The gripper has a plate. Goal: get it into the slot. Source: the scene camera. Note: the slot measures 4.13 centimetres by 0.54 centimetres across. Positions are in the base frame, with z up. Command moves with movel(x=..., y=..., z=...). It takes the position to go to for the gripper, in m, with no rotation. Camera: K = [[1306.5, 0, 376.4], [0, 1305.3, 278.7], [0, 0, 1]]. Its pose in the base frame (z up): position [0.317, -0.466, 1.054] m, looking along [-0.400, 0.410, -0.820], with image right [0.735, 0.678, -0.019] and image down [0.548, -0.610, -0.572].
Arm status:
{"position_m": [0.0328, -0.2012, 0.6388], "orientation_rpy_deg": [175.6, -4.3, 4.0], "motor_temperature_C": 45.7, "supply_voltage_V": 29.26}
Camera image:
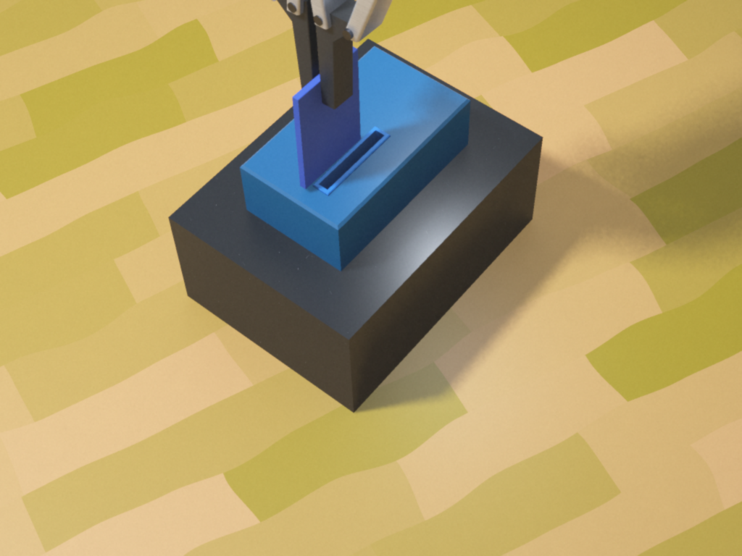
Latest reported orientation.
[175.6, -4.3, 4.0]
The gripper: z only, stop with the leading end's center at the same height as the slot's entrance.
movel(x=0.0328, y=-0.2012, z=0.6380)
